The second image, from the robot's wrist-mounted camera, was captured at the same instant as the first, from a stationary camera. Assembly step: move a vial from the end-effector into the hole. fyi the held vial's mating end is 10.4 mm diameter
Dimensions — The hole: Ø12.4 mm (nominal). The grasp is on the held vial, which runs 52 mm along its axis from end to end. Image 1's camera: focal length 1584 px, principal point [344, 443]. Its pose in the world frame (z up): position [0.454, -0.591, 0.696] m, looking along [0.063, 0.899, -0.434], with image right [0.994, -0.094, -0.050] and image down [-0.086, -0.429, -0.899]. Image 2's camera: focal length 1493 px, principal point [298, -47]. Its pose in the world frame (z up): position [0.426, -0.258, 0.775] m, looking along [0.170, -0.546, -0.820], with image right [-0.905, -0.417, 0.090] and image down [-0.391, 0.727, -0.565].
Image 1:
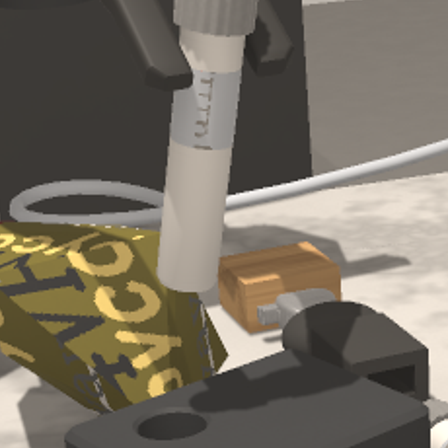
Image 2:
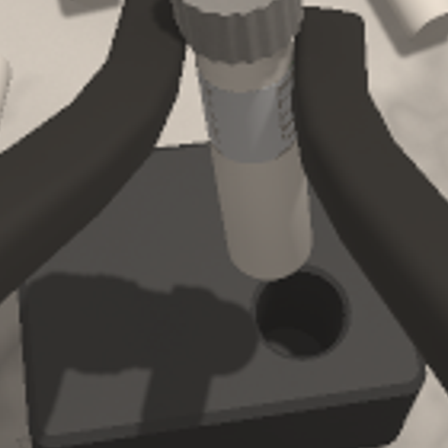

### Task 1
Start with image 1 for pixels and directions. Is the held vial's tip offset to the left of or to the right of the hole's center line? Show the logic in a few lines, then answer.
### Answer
Tip at [186, 281], hole at [171, 423]
Gap along the axis ≈ 24.8 mm
Pushed straight in, it lands at [199, 411]
Its miss has a component of 28.5 px to the right
Scale that way ≈ 5.64 px/mm
Offset = 28.5 / 5.64 = 5.1 mm
Answer: Right
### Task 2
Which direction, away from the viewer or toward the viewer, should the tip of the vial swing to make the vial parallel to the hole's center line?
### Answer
Toward
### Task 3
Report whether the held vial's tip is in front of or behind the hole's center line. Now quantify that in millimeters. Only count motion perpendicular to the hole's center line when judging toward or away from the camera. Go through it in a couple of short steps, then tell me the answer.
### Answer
Image 1: tip at [186, 281], hole at [171, 423]
Image 2: tip at [270, 246], hole at [300, 311]
Let g be the gap along the axis, d the offset away from image 1's camera, and s the offset to the right in image 1
s ≈ 5.1 mm
In image 1 it looks 24.0 mm out along the axis: 0.91 g + 0.41 d = 24.0
In image 2 it looks 6.6 mm out along the axis: 0.37 g - 0.92 d + 0.15 s = 6.6
Solving: g = 24.7 mm, d = 3.6 mm
Answer: 3.6 mm behind
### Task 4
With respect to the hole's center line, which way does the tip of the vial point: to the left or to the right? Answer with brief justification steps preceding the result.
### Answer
Tip at [186, 281]
30 mm back along its center line: [204, 112]
If it were straight, that would be at [169, 108]
The difference has a component of 34.3 px to the right
At about 6.12 px/mm, that's 34.3 / 6.12 = 5.6 mm
Its rear end leans asin(5.6 / 30) = 11° that way, so its tip points to the left
Answer: Left
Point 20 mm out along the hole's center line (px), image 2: [315, 253]
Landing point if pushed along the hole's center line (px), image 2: [256, 319]
